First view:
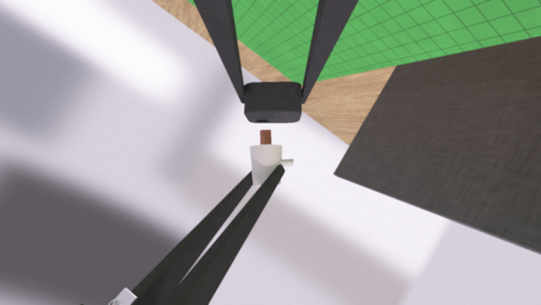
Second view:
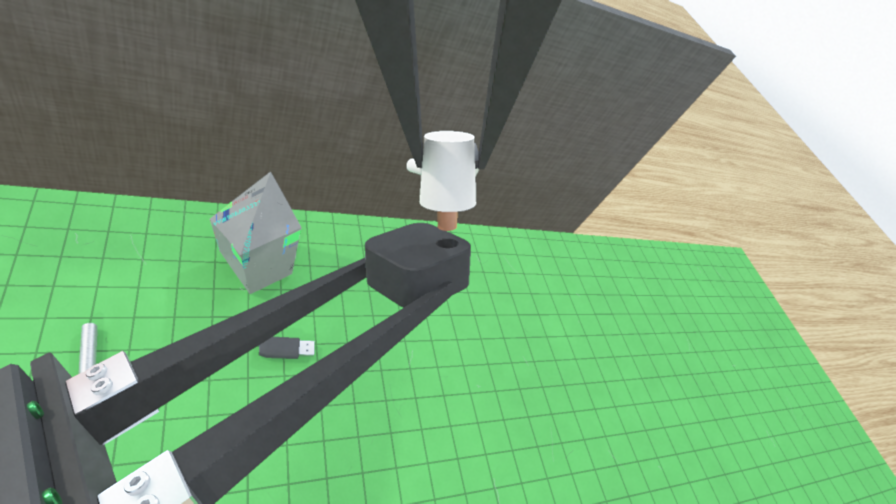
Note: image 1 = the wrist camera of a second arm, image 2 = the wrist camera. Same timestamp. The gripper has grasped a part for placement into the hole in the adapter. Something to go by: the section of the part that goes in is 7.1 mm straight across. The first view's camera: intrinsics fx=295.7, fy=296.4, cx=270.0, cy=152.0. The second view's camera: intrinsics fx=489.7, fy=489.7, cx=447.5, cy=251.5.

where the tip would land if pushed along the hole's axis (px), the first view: [265, 121]
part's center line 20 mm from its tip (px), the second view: [448, 173]
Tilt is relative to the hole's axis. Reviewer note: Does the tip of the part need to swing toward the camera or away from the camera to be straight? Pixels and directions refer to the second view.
The tip needs to swing 2° away from the camera.
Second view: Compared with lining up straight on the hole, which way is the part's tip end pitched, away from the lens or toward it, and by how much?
Toward the lens, 2°
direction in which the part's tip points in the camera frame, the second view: [-0.02, 0.91, 0.42]
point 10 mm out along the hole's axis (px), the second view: [447, 217]
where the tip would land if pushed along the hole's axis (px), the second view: [446, 240]
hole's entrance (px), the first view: [262, 121]
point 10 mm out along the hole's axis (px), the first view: [262, 137]
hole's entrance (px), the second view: [447, 243]
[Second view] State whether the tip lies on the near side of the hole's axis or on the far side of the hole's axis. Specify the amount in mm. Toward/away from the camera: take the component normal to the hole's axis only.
2.5 mm to the far side
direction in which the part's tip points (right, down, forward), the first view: [-0.03, -1.00, 0.08]
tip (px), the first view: [265, 130]
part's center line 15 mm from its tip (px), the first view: [266, 154]
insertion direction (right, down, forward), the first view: [0.00, -1.00, 0.10]
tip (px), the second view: [447, 227]
